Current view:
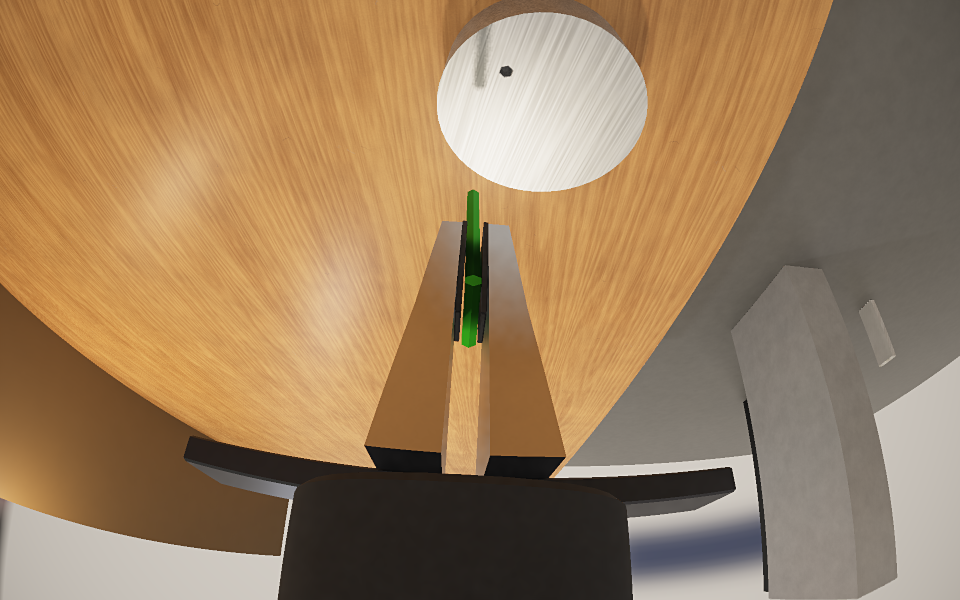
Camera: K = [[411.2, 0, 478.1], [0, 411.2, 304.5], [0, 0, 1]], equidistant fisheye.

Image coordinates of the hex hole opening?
[506, 71]

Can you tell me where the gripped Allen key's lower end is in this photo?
[472, 194]

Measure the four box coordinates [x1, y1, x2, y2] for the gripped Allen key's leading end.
[467, 189, 478, 200]

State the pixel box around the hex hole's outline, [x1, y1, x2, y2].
[499, 66, 512, 76]

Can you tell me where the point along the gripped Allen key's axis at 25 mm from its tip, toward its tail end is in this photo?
[472, 226]

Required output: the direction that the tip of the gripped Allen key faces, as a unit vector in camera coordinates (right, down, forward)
[-0.01, -0.65, 0.76]

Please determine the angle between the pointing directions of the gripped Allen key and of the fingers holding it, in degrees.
11 degrees

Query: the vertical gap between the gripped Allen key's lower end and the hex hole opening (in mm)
37.8 mm

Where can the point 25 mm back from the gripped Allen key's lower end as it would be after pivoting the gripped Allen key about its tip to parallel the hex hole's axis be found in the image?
[468, 242]

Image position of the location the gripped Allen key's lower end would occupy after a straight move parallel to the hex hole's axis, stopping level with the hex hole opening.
[478, 140]

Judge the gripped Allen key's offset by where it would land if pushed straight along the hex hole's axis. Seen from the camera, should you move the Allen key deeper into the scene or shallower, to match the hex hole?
Shallower

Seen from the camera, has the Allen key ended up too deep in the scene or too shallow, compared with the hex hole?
Too deep

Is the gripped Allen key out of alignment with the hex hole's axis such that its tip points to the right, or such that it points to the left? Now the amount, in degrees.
left, 3 degrees

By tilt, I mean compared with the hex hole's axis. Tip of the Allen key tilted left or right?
Left

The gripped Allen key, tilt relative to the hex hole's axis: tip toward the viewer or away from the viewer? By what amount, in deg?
away, 16 degrees
